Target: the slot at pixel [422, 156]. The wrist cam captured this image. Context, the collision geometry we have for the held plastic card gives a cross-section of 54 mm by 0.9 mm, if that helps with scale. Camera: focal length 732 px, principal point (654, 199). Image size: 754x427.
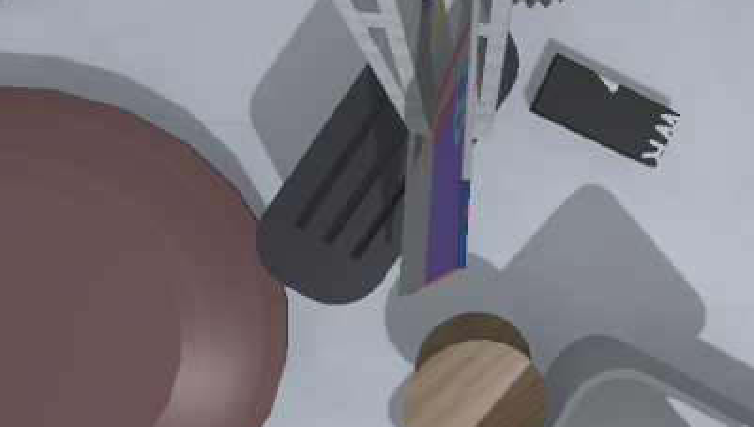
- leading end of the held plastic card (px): (408, 172)
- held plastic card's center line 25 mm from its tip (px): (420, 147)
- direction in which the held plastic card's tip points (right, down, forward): [-0.39, 0.16, 0.91]
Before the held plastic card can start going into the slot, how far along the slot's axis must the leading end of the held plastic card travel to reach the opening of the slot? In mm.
Unclear from nearly end-on: about 0 to 15 mm. A side view would settle it.
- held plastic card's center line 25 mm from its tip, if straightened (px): (399, 179)
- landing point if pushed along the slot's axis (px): (411, 170)
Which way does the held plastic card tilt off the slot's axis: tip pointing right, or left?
left
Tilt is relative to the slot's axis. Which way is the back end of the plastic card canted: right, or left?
It's canted right.
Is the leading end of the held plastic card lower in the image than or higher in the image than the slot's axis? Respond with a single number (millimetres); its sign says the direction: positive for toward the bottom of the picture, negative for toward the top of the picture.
+3.2
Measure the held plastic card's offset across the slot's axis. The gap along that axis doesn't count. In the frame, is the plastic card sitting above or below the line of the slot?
Below
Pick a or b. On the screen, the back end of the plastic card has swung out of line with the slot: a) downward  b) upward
b
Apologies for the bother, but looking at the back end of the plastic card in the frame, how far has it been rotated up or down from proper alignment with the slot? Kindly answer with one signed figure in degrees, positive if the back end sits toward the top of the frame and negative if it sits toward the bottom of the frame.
+14°
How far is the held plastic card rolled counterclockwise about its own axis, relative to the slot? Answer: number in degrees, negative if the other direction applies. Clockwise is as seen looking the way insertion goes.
+29
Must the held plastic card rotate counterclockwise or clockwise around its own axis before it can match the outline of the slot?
clockwise
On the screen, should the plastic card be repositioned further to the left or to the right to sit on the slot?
It should be repositioned further to the right.
